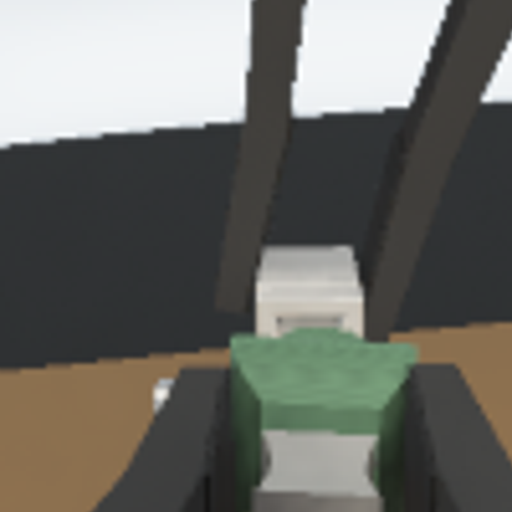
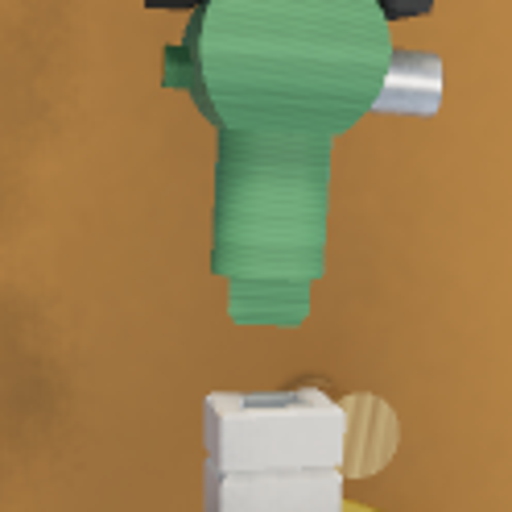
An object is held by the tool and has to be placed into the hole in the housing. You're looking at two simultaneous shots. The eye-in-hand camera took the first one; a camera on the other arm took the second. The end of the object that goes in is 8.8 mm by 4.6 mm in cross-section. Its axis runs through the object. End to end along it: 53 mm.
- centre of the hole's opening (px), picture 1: [309, 334]
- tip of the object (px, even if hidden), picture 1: [322, 349]
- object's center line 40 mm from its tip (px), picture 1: [318, 468]
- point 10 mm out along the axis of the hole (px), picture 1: [311, 356]
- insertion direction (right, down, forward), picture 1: [-0.03, -0.32, 0.95]
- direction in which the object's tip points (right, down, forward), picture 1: [0.01, -0.32, 0.95]
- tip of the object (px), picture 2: [264, 322]
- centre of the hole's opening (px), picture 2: [273, 401]
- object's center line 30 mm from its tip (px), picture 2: [279, 45]
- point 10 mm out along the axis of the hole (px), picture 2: [275, 313]
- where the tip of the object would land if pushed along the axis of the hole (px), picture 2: [262, 403]
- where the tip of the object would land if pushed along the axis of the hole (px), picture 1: [320, 329]

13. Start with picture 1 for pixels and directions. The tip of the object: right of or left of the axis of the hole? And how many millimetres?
right, 1.4 mm

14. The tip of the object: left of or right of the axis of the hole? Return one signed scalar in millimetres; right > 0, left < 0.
1.4

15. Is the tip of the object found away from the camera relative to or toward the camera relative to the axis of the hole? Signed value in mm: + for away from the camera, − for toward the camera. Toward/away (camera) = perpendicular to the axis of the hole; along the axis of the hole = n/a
-0.6

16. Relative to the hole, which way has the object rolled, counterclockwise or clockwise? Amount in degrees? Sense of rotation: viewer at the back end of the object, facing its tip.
clockwise, 3°

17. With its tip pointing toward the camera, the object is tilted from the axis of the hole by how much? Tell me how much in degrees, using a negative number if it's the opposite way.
0

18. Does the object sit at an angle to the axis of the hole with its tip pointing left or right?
right
